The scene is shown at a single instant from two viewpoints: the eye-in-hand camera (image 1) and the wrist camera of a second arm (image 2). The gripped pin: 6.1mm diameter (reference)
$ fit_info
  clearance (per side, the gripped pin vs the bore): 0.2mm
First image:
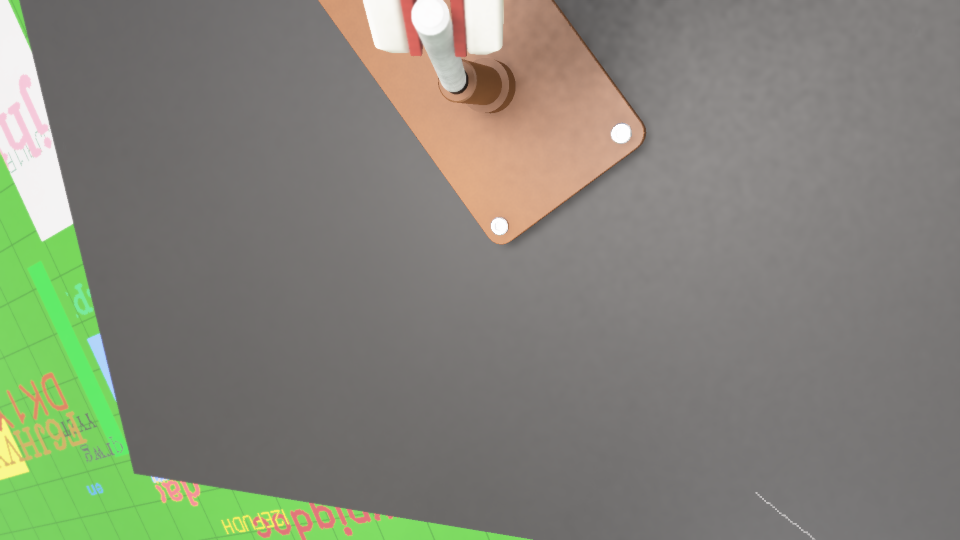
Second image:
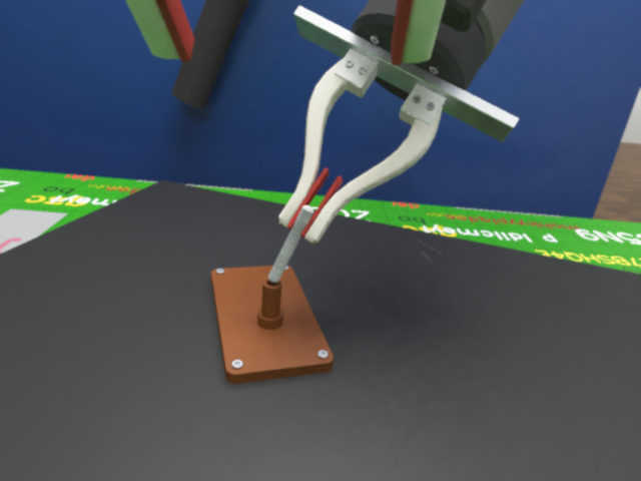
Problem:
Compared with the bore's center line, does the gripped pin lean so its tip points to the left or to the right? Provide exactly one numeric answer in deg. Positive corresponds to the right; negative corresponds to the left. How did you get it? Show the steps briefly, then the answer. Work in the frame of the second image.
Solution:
Tip at [272, 280]
30 mm back along its center line: [296, 233]
If it were straight, that would be at [275, 228]
The difference has a component of 20.7 px to the right
At about 1.98 px/mm, that's 20.7 / 1.98 = 10.5 mm
Its rear end leans asin(10.5 / 30) = 20° that way, so its tip points to the left
Answer: -20
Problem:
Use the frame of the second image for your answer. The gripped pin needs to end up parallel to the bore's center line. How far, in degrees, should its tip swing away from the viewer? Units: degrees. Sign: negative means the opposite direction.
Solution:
0
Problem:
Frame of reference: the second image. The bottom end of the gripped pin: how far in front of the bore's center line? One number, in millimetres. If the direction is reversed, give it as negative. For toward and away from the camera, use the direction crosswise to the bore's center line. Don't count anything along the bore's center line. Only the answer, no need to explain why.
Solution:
0.0
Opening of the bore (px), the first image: [456, 80]
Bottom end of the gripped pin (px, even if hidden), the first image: [453, 79]
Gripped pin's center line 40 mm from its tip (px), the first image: [433, 24]
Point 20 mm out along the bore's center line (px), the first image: [419, 73]
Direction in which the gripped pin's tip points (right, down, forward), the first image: [0.04, -0.09, 0.99]
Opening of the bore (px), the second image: [272, 282]
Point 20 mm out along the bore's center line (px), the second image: [274, 249]
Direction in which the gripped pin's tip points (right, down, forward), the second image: [-0.44, 0.83, 0.35]
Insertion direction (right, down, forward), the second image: [-0.10, 0.91, 0.41]
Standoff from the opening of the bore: 1.8 mm
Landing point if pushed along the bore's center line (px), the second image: [272, 282]
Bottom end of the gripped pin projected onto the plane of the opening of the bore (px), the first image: [456, 80]
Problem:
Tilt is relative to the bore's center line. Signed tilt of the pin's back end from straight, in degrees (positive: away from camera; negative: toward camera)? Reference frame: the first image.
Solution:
-17°
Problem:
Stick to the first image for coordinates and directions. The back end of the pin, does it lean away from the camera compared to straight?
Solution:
No
